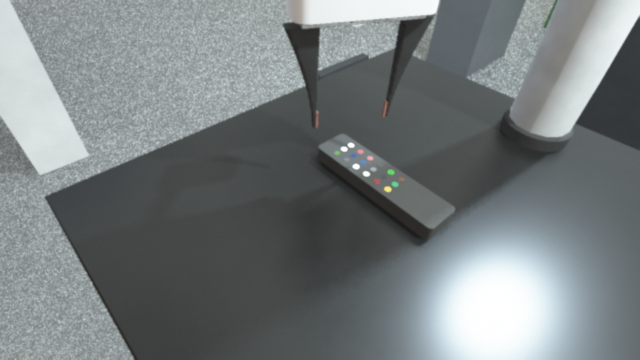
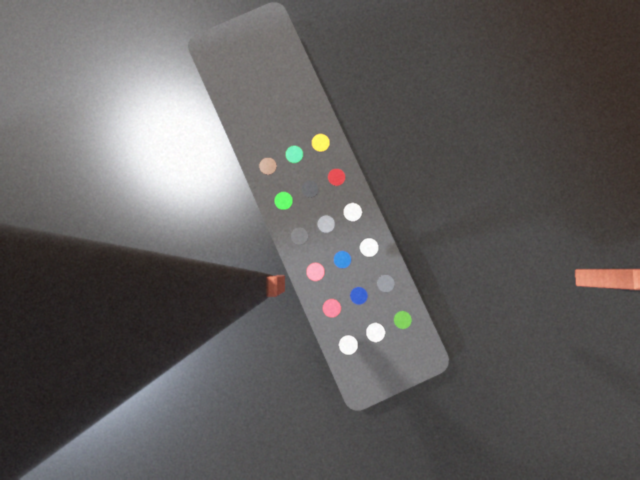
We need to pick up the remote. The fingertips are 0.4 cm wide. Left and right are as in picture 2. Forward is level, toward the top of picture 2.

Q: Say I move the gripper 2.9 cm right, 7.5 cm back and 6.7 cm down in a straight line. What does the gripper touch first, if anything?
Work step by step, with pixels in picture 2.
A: Path of the gripper's tip: (429, 280) to (456, 455)
Height above the table: 7.4 cm to 0.7 cm
Nothing is in the way.
Answer: Nothing
